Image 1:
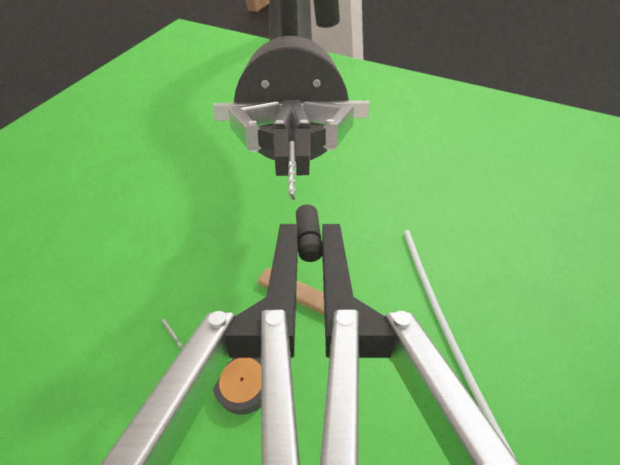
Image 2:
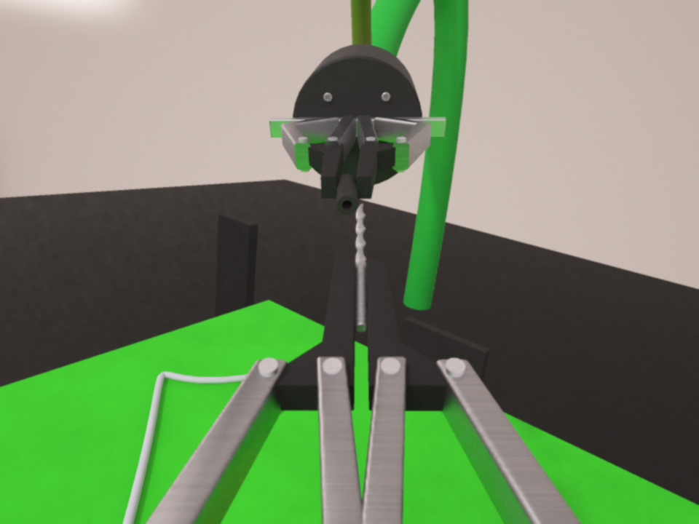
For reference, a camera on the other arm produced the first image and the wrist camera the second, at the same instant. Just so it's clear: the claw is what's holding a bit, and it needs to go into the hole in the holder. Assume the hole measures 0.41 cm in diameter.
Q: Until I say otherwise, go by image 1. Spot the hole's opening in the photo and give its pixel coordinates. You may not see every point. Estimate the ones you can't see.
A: (306, 212)

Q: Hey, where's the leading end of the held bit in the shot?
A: (292, 196)

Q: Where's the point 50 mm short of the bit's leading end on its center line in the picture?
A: (292, 152)

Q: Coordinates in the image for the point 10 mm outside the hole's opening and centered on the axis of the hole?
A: (305, 198)

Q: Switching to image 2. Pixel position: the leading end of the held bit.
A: (360, 207)

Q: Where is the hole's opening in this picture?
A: (347, 205)

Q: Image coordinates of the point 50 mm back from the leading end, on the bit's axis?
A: (361, 295)

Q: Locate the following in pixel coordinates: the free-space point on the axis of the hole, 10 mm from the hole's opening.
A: (347, 215)

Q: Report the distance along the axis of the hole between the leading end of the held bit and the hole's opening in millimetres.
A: 8 mm

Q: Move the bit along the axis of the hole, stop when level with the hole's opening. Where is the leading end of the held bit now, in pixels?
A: (360, 199)

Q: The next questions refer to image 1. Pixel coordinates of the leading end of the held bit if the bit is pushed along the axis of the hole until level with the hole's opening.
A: (293, 208)

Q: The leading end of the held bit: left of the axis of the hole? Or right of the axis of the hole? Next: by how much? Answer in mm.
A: Left, 5 mm

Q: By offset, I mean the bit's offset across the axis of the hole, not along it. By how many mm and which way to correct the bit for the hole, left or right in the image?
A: 5 mm right

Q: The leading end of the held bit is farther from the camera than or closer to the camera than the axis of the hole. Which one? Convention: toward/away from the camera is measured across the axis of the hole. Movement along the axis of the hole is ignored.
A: Closer

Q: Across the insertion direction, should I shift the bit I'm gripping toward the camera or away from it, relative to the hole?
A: I should shift it away from the camera.

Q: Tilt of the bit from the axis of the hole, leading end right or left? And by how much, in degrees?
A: Left, 1.2°

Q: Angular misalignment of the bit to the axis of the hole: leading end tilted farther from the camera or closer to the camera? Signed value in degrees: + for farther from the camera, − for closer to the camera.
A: -7.6
